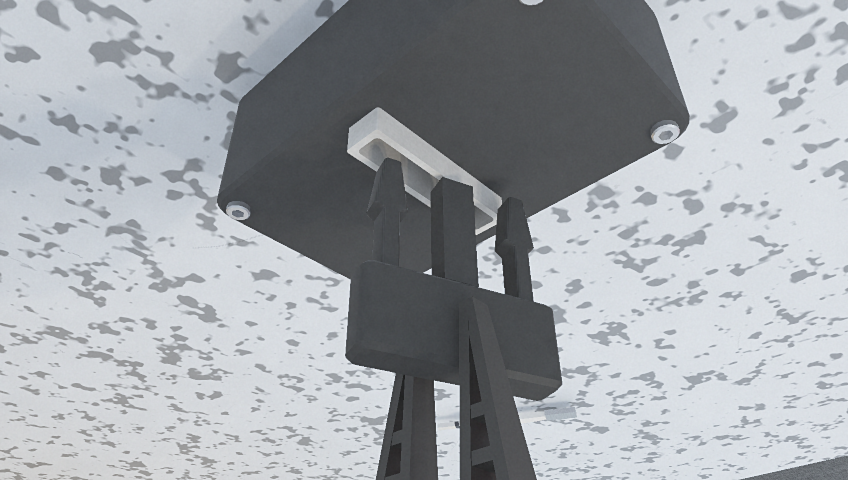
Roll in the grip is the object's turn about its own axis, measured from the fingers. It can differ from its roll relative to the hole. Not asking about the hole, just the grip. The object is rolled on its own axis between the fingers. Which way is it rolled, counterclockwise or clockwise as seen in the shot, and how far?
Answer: Counterclockwise, 20.8°
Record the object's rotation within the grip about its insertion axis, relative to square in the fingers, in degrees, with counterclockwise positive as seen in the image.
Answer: +20.8°
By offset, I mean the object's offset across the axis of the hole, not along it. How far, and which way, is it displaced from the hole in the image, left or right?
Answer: 4.4 mm right
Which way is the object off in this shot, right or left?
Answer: It's off to the right.
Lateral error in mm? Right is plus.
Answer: 4.4 mm
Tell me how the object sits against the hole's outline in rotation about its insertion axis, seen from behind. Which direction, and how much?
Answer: Counterclockwise, 20.8 degrees
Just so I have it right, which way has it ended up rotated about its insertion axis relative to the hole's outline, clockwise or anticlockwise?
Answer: Anticlockwise
